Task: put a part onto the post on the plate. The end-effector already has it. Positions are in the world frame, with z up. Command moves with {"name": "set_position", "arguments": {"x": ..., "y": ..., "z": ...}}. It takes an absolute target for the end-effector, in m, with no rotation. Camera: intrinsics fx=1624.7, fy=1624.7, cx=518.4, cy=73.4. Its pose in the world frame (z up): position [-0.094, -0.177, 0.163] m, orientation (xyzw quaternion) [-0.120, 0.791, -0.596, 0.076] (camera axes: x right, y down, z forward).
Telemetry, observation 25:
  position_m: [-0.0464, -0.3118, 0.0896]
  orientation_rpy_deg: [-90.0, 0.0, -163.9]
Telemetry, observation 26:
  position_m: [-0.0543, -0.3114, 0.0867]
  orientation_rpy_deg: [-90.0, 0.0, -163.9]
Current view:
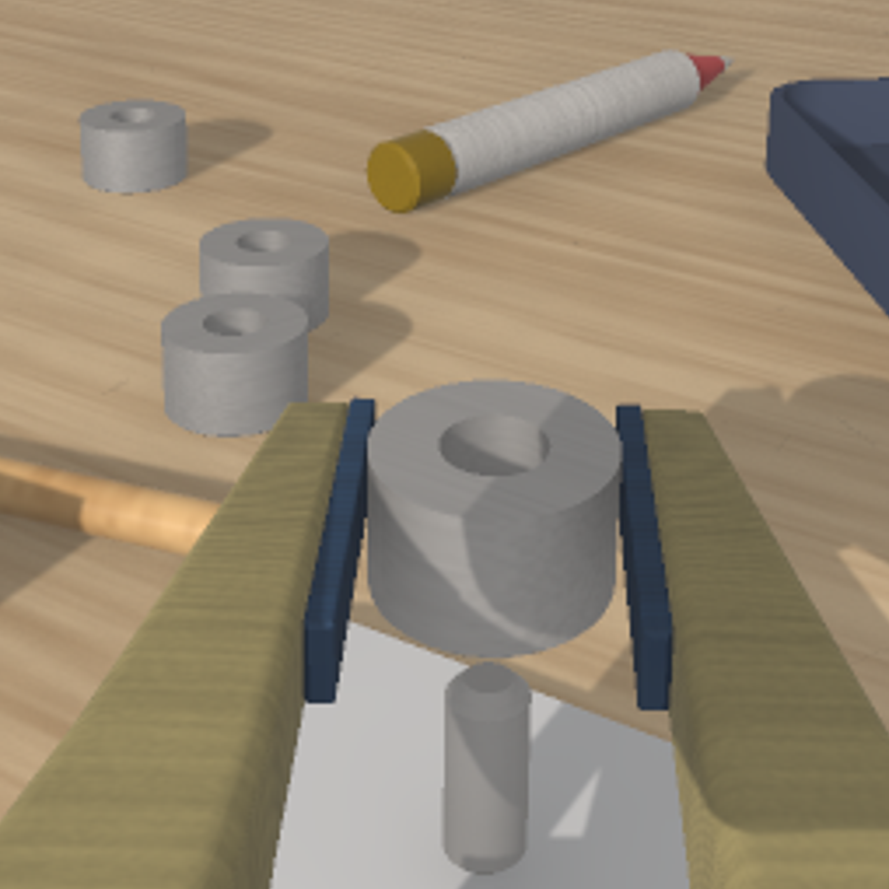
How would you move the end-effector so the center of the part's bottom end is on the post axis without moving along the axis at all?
{"name": "set_position", "arguments": {"x": -0.0531, "y": -0.3150, "z": 0.0867}}
